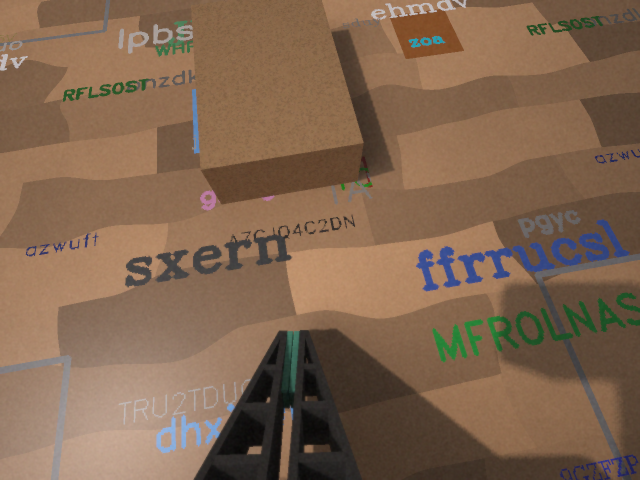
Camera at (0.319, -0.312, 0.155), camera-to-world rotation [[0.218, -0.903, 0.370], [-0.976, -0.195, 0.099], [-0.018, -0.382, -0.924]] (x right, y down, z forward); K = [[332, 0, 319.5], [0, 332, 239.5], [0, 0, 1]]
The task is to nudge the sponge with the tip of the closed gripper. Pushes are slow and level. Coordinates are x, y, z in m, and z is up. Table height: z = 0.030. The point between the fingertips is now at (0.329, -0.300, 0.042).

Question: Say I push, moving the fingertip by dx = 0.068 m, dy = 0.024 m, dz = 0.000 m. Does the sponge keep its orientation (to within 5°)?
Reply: Yes.
